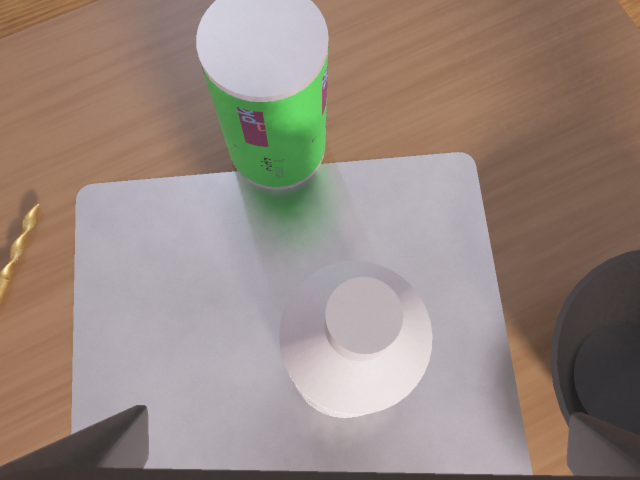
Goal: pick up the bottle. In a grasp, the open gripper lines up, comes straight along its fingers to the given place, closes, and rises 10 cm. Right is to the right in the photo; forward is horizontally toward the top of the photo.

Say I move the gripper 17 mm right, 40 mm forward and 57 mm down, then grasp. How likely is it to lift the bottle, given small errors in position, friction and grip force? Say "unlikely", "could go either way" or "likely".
could go either way

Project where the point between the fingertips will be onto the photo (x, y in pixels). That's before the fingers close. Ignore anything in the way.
[393, 313]
